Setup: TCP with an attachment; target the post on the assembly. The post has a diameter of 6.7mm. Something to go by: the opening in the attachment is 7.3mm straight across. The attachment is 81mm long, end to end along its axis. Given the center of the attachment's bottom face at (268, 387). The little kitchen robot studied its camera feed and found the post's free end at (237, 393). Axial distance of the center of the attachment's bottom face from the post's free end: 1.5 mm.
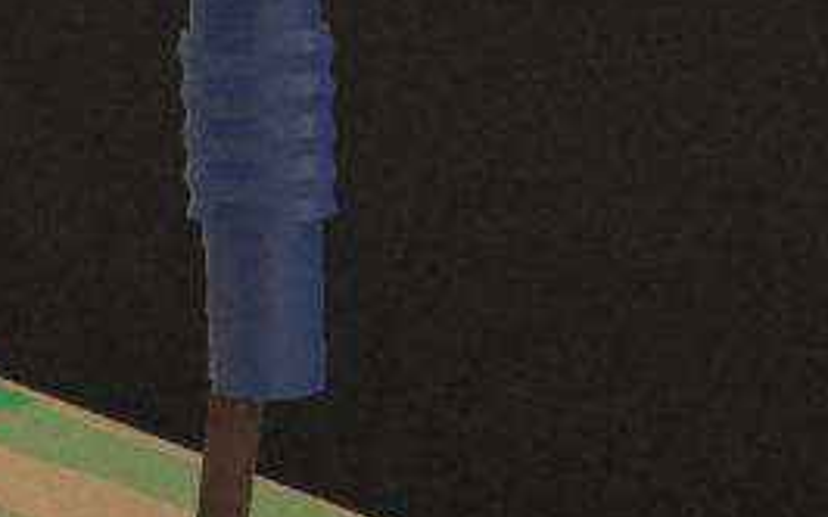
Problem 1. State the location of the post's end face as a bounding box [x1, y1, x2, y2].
[210, 384, 263, 401]
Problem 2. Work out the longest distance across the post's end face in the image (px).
54 px
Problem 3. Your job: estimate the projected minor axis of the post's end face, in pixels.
16 px
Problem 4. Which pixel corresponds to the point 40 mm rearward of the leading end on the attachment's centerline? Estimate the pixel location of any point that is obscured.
(256, 50)
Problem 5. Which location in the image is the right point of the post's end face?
(263, 396)
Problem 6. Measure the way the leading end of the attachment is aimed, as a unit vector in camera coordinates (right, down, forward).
[0.02, 0.93, 0.37]
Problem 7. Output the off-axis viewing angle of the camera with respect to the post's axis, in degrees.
73°
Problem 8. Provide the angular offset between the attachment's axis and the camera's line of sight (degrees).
77°
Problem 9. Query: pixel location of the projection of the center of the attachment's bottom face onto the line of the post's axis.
(238, 381)
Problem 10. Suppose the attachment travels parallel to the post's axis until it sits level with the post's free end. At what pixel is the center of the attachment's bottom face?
(267, 399)
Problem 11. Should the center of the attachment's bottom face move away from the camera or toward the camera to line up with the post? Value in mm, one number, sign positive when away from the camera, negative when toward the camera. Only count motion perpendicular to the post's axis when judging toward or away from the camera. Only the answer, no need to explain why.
1
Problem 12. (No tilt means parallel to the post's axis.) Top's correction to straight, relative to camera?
4° toward the camera.
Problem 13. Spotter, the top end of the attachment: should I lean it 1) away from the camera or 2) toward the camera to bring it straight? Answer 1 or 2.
2
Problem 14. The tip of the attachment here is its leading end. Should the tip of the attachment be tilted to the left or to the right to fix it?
The tip should be tilted to the left.
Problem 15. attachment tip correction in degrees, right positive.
-9
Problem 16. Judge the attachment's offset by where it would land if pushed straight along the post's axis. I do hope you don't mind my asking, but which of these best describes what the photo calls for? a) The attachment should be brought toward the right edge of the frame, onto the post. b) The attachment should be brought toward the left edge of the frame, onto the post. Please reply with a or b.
b
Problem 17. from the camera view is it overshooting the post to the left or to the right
to the right
